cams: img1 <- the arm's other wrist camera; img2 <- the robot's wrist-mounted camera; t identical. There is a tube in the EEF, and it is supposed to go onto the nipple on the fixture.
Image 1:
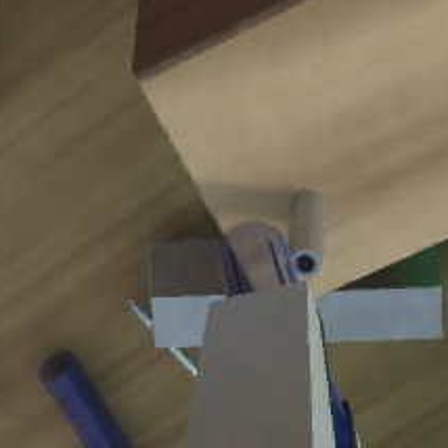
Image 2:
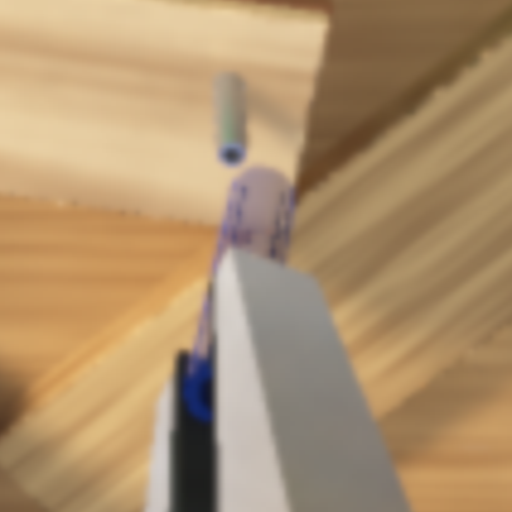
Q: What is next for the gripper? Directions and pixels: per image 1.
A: Swing the tube's rear end 10 degrees left, pivoting on its leading end. Shift the tube 6 mm right and 1 mm to the far side. Then slide it straight on.
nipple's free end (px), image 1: [305, 264]
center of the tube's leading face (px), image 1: [252, 252]
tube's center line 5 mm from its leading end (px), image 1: [258, 273]
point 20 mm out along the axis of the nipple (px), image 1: [300, 359]
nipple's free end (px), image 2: [232, 155]
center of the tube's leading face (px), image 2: [263, 193]
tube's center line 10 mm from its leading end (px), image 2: [254, 240]
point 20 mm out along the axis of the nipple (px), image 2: [237, 271]
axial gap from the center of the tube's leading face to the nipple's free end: 1 mm
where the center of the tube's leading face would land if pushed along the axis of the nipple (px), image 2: [262, 188]
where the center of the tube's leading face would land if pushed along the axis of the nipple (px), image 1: [252, 249]

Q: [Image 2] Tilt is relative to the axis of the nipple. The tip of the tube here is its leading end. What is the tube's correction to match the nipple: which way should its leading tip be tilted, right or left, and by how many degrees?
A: Left, 8 degrees

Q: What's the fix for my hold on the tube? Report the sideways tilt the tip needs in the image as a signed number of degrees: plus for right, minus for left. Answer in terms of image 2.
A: -8°
